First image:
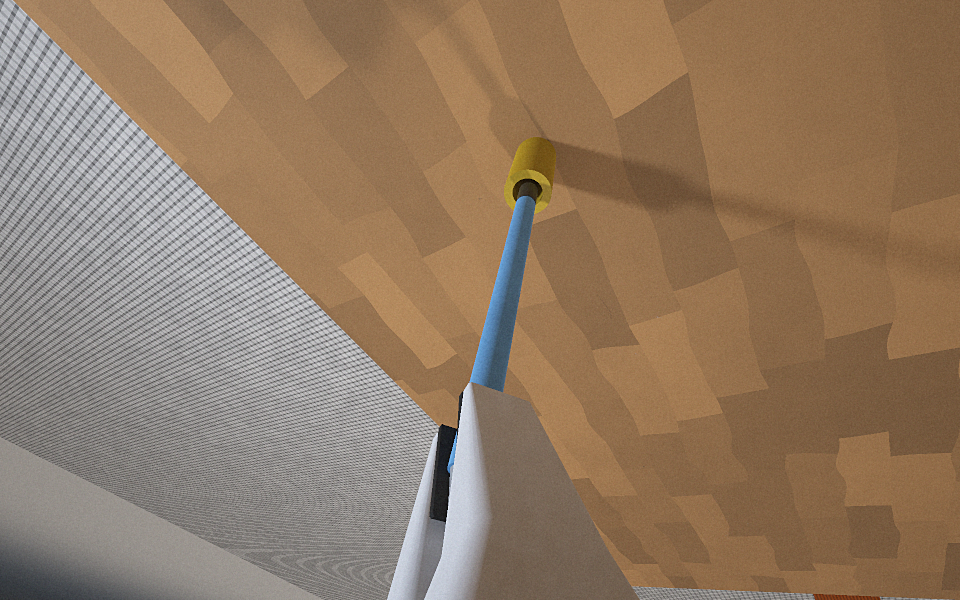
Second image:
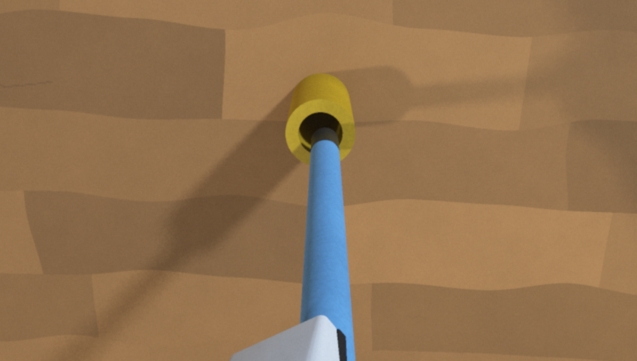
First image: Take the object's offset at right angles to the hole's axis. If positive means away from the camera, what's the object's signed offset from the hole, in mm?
-1.7 mm
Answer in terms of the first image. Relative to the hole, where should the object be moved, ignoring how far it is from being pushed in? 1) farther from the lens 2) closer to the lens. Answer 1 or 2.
1
